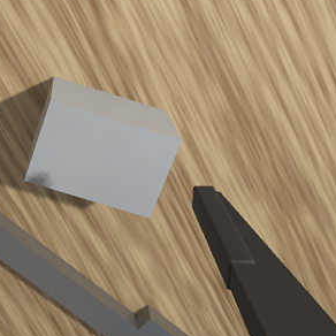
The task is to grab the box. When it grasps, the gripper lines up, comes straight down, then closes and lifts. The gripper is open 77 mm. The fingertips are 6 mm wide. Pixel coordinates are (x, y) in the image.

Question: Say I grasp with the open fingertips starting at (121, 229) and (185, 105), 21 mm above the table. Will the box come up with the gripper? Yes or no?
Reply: Yes
